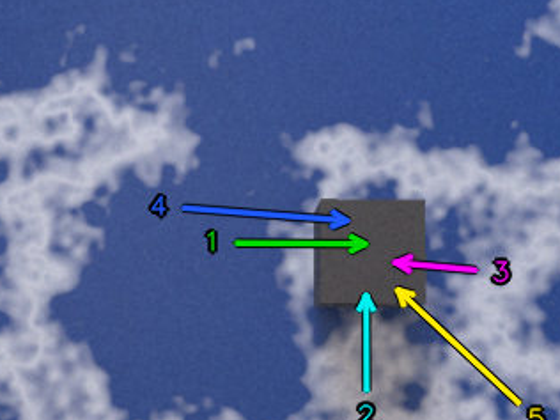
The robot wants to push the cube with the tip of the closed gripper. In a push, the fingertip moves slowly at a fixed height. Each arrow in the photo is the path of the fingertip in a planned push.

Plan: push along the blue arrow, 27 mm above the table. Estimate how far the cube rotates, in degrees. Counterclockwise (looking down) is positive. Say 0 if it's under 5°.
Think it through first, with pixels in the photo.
The push goes from [184, 208] to [346, 220].
In the photo, it goes mostly right.
The center of mass is at [366, 255]. Projected to the push's height, it's at [371, 252].
The push's line passes above the center of mass.
Pushing right, above the center of mass, turns it clockwise.
Answer: -26
